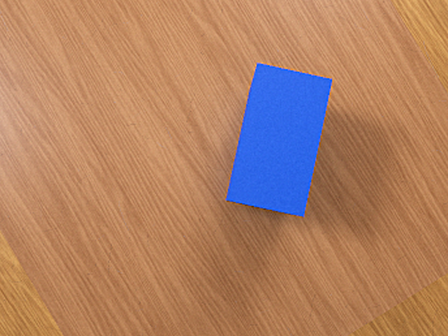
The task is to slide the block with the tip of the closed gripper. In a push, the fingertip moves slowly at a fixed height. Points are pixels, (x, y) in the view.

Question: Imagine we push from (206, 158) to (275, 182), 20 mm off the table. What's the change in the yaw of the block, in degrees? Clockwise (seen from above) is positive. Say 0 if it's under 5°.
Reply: -48
